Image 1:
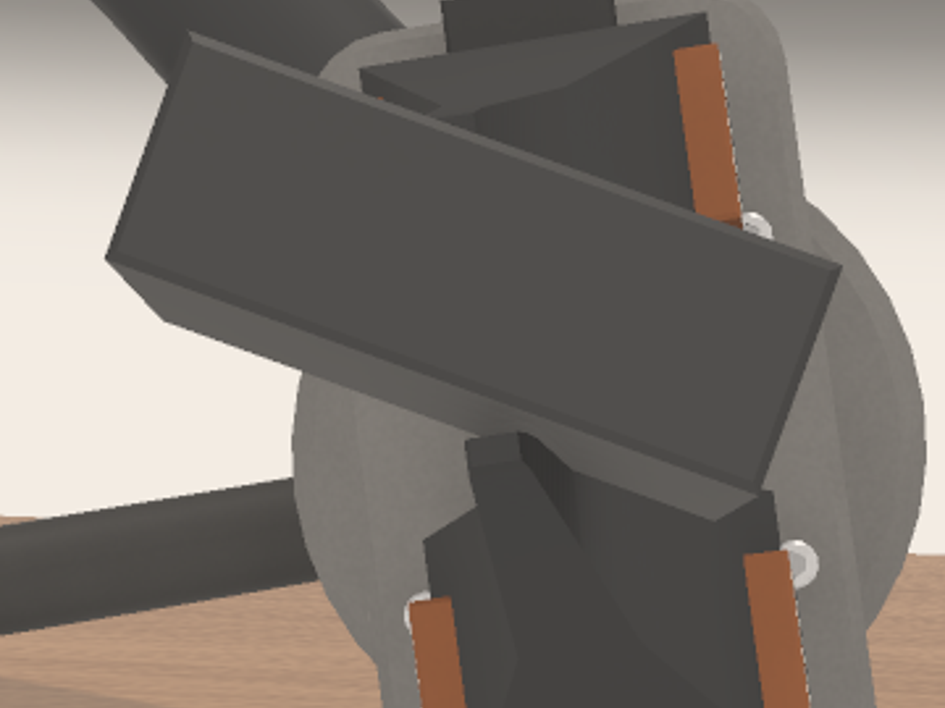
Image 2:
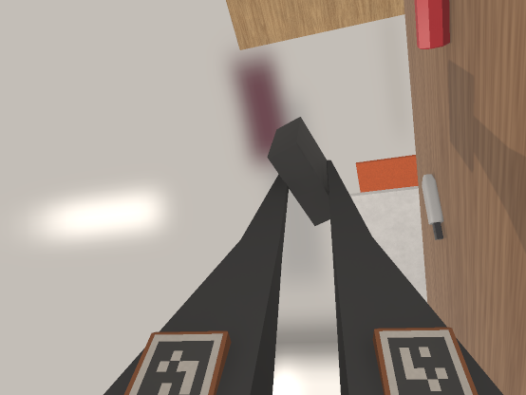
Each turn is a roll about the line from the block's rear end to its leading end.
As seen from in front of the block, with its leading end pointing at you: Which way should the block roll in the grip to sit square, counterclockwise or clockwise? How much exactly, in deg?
counterclockwise, 28°
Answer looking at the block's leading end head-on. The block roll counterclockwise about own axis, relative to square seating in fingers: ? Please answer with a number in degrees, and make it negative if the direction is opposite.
-28
